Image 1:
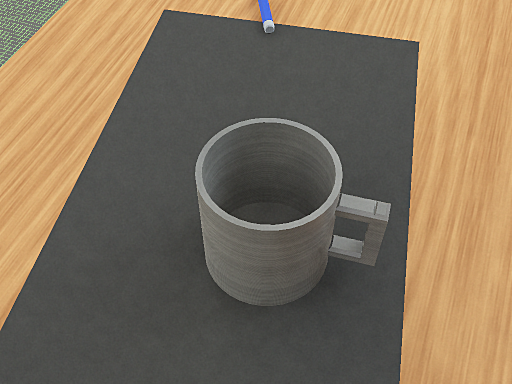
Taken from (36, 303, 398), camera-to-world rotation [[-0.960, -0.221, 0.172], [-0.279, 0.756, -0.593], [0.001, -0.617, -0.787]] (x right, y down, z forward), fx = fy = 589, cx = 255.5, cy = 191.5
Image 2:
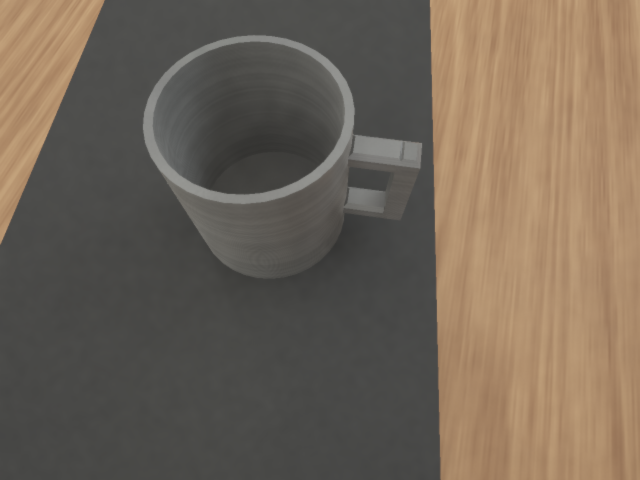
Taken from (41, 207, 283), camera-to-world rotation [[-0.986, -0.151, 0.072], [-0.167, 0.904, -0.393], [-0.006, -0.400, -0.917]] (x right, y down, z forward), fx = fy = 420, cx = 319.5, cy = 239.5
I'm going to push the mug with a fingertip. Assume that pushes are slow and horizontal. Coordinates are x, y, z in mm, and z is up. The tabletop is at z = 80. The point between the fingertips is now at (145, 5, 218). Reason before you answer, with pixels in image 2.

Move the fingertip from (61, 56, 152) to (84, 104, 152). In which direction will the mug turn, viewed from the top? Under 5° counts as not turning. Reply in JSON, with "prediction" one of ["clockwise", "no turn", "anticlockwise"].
Center of mass: (277, 179)
Path: (334, 37) to (257, 118)
Looking along the push, its line passes 5 mm right of the center of mass.
Pushing on the right turns it counterclockwise.
Answer: {"prediction": "anticlockwise"}
